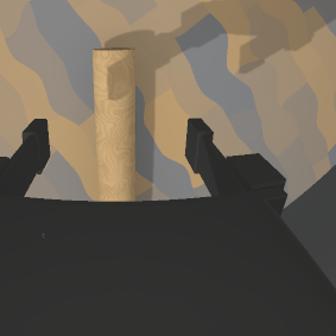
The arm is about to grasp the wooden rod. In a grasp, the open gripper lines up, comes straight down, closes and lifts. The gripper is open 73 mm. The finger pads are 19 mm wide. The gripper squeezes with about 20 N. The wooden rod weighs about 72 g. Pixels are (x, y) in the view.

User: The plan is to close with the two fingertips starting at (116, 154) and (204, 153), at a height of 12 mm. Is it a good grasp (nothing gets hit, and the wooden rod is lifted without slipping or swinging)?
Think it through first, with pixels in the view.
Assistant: Way in: a finger hits the wooden rod at (115, 153).
Answer: No
